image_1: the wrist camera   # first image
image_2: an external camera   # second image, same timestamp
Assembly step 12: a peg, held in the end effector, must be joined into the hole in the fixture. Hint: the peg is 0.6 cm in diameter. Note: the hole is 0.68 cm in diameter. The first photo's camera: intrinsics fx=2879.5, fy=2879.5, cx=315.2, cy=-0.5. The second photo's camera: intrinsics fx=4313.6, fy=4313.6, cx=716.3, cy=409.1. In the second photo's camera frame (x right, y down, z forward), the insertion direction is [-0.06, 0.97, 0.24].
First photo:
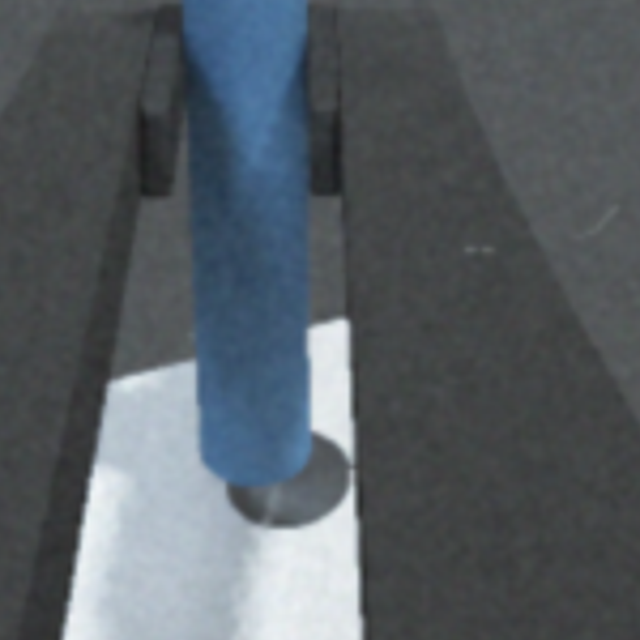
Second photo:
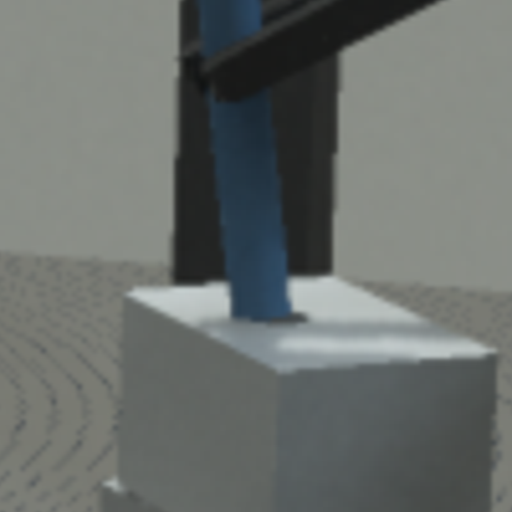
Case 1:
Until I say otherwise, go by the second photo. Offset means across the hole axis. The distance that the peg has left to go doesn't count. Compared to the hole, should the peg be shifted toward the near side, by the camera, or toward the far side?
Toward the far side, 2.1 mm.
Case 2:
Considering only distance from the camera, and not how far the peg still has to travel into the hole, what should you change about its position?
Move it farther from the camera
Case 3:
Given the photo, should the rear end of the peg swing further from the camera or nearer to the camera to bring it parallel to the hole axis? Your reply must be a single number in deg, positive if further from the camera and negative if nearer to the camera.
-4
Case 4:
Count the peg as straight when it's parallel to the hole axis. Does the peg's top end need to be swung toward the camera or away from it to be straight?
The top end needs to be swung toward the camera.
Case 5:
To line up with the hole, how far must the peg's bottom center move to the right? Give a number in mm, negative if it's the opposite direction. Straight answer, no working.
1.4
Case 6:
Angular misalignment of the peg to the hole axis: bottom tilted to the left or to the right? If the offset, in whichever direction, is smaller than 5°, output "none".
right
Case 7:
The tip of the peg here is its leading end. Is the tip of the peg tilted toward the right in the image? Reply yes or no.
yes
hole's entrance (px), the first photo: [288, 478]
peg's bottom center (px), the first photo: [255, 447]
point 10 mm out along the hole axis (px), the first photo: [268, 353]
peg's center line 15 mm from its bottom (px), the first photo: [250, 228]
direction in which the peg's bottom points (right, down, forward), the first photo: [0.00, 0.82, 0.57]
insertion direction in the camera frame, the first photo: [0.10, 0.74, 0.66]
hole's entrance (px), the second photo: [275, 316]
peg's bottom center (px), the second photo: [261, 314]
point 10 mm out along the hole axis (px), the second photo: [279, 218]
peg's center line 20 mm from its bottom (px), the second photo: [240, 114]
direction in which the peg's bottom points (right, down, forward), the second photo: [0.08, 0.98, 0.19]
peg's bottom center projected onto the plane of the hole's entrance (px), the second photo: [261, 320]
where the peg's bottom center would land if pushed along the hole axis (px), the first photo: [256, 454]
